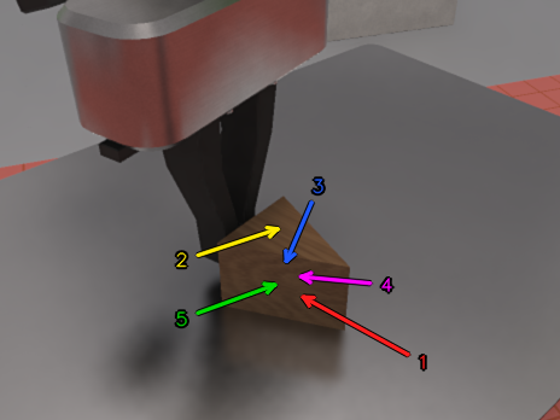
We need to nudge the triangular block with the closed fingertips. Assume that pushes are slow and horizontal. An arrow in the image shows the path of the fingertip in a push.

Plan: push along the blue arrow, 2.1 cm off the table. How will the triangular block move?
It slides, and turns counterclockwise by about 30° (seen from above).
